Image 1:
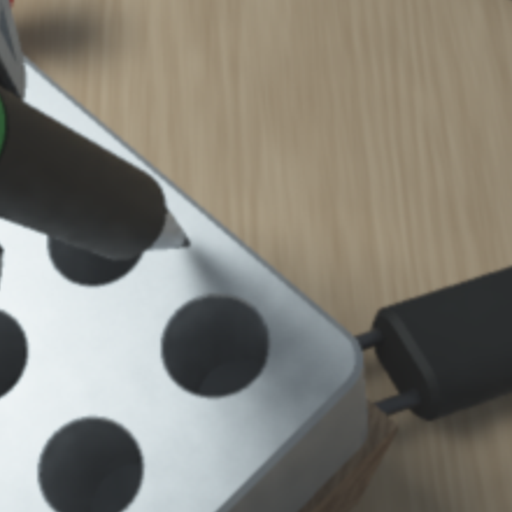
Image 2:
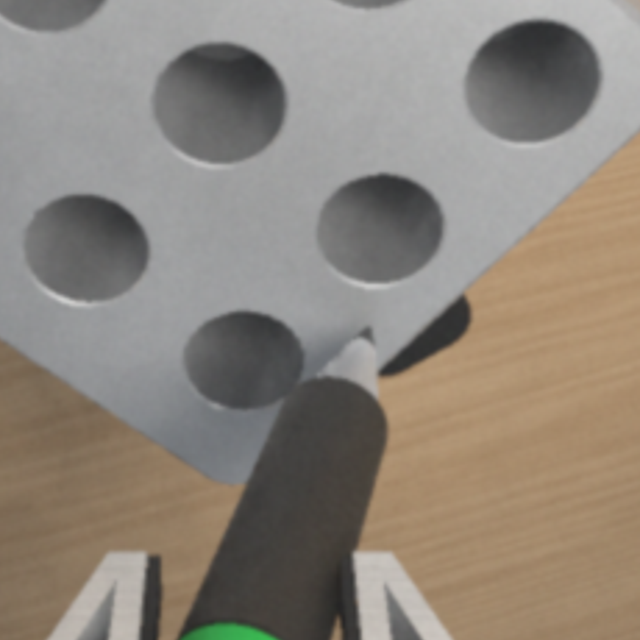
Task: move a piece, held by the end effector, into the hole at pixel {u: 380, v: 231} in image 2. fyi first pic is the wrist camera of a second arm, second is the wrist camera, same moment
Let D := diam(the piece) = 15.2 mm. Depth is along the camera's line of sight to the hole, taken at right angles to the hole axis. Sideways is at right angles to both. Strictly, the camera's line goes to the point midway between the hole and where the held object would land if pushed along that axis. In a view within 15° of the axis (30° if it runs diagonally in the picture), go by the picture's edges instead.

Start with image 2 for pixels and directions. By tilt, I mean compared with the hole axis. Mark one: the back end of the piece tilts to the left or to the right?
left

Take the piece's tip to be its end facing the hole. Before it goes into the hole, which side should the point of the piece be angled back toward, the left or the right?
It should be angled back toward the left.

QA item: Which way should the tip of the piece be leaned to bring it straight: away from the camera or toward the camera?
The tip should be leaned 11° toward the camera.

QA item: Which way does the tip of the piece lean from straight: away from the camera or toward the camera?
The tip leans 11° away from the camera.

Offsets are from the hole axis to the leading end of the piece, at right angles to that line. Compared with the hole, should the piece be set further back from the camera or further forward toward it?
Further forward

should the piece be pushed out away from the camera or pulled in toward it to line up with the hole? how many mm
pulled in toward the camera, 17.2 mm

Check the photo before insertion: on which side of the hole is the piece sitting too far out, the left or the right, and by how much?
The left, 4.2 mm

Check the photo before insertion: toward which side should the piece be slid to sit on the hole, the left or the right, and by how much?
The right, 4.2 mm

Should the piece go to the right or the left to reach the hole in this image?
The right
